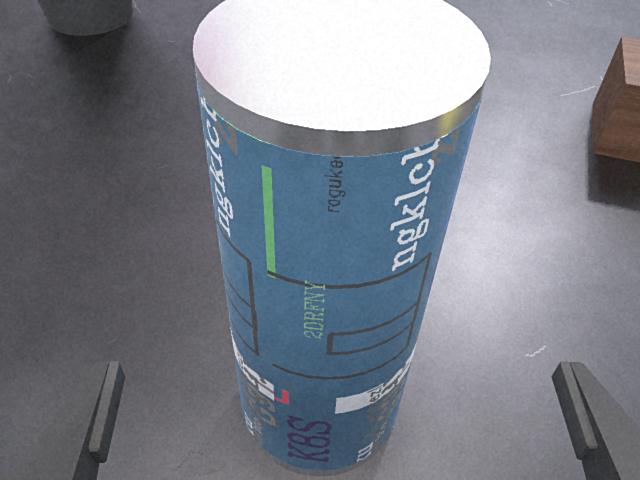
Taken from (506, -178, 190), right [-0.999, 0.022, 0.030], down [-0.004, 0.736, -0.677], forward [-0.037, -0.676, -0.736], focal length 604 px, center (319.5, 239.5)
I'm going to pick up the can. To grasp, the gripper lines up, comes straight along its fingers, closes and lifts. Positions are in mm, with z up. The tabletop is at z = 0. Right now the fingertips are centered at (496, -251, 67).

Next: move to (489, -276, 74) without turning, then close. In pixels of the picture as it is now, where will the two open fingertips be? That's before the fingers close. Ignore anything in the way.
(162, 264) and (560, 266)

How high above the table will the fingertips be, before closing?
74 mm

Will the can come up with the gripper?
Yes

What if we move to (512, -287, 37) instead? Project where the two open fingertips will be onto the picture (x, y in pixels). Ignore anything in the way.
(112, 315) and (439, 316)

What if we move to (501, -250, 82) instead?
(80, 334) and (554, 335)
